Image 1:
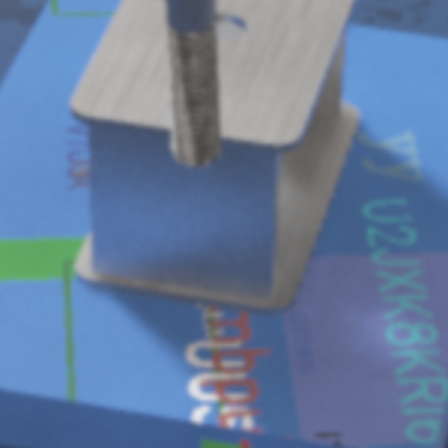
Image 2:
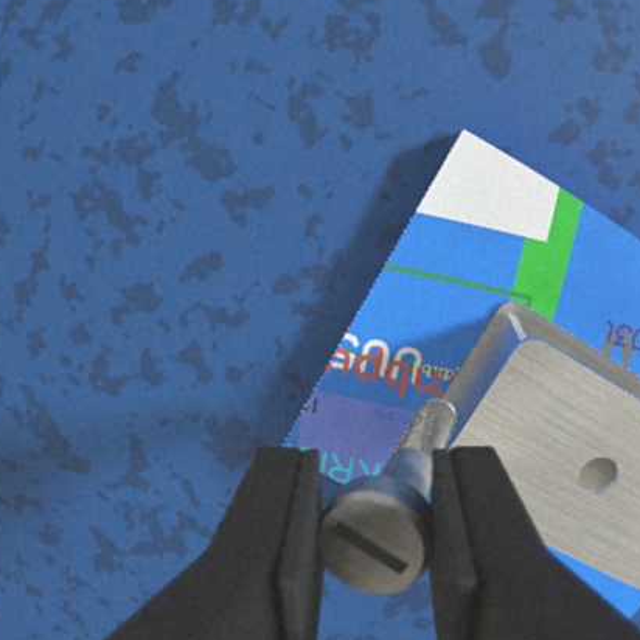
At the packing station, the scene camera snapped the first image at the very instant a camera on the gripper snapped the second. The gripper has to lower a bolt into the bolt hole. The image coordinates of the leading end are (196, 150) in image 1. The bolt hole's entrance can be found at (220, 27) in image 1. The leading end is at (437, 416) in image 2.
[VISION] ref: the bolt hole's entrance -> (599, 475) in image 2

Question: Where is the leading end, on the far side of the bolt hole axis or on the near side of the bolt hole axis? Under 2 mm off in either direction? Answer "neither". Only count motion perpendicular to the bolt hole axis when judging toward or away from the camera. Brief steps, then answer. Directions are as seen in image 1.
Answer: Image 1: leading end at (196, 150), bolt hole at (220, 27)
Image 2: leading end at (437, 416), bolt hole at (599, 475)
Let g be the gap along the axis, d the offset away from image 1's camera, and s the offset to the right in image 1
s ≈ -3.7 mm
In image 1 it looks -19.8 mm out along the axis: 0.84 g + 0.53 d = -19.8
In image 2 it looks -23.9 mm across the axis (right is positive): 0.69 d - 0.72 s = -23.9
Solving: g = 0.7 mm, d = -38.5 mm
Final answer: near side

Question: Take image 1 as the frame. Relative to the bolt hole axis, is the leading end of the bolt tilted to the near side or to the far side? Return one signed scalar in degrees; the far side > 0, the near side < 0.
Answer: 10

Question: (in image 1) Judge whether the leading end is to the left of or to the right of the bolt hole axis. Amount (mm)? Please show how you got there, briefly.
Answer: Leading end at (196, 150), bolt hole at (220, 27)
Gap along the axis ≈ 0.8 mm
Pushed straight in, it lands at (196, 155)
Its miss has a component of 22.0 px left
Scale that way ≈ 5.99 px/mm
Offset = 22.0 / 5.99 = 3.7 mm
Final answer: left, 3.7 mm
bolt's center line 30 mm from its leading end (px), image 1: (190, 11)
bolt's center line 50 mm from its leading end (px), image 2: (379, 530)
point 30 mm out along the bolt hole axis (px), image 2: (635, 554)
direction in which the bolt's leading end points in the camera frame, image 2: [0.25, -0.19, 0.95]
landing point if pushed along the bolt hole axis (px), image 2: (437, 414)

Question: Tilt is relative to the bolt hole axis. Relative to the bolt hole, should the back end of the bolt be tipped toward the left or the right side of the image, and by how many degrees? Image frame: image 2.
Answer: Toward the right side, 7 degrees
